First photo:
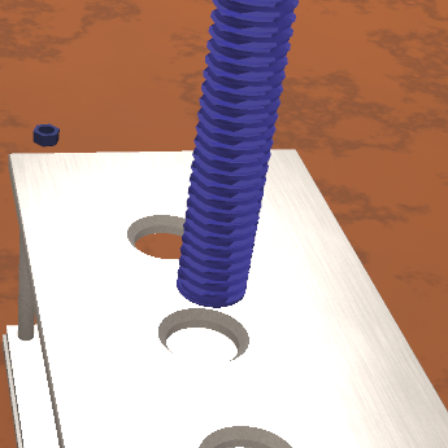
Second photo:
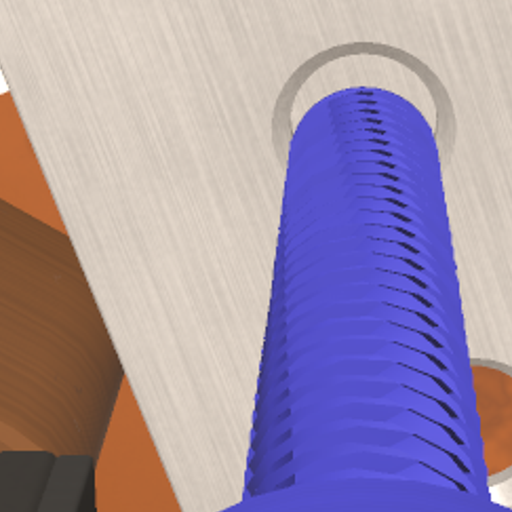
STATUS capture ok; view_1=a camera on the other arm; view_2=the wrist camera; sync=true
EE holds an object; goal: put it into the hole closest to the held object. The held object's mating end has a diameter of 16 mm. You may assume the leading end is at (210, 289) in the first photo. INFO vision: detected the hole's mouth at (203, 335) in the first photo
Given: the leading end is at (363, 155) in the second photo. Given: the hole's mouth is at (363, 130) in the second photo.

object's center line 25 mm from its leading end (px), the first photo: (226, 189)
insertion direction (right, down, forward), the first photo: [-0.08, 0.77, 0.63]
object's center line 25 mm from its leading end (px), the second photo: (364, 252)
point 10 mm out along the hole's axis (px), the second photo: (363, 163)
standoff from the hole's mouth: 11.7 mm
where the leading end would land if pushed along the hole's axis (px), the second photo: (363, 117)
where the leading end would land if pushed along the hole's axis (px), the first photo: (204, 331)
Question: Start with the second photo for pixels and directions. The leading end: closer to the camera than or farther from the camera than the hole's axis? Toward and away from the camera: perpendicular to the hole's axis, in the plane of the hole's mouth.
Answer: closer
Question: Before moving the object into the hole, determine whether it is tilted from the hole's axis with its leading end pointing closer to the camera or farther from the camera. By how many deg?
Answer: 1° farther
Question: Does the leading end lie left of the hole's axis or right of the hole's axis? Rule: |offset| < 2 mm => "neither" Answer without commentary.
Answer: neither
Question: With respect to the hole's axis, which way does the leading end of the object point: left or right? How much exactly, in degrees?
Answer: 0°
